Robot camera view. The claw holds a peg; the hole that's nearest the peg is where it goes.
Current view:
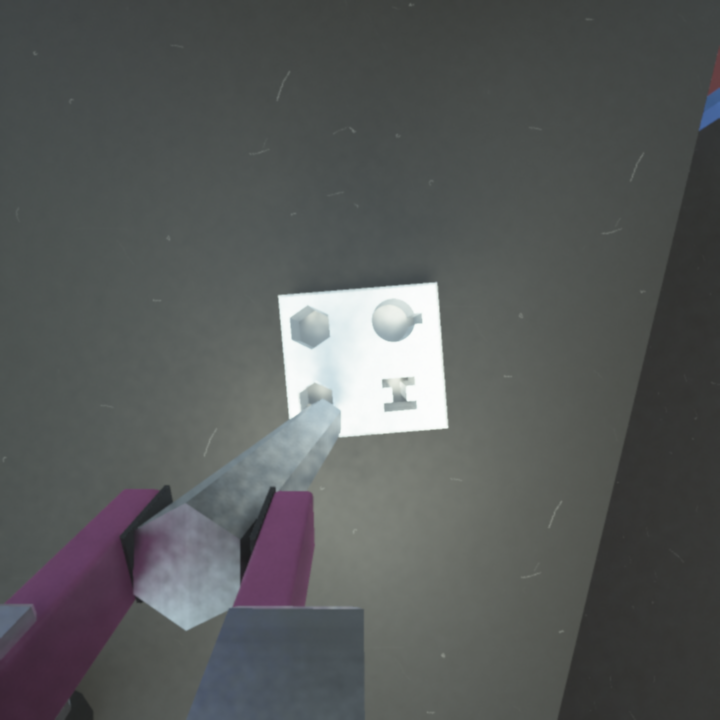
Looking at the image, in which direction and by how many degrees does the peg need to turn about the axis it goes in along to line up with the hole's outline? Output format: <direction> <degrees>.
counterclockwise 6
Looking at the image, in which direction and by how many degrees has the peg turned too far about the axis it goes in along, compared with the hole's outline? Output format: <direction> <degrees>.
clockwise 6
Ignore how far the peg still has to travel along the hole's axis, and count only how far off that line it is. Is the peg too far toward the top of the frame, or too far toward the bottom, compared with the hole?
Too far toward the bottom
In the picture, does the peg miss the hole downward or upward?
It misses downward in the picture.
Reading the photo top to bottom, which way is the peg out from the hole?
Toward the bottom
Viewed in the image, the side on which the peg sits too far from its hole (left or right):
Right
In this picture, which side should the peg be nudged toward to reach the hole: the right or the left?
It should be nudged toward the left.
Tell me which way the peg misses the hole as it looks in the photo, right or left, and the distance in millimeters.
Right, 7.5 millimeters
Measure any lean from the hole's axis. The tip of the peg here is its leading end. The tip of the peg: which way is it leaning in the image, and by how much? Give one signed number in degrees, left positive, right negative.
-6°
